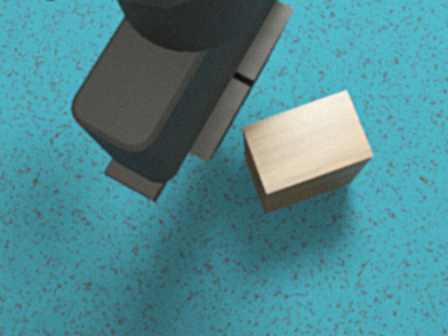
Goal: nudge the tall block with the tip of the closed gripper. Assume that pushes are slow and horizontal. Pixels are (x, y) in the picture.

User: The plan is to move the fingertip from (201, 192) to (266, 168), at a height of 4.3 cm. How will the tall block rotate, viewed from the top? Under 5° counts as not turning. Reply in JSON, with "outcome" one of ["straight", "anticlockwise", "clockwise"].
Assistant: {"outcome": "straight"}
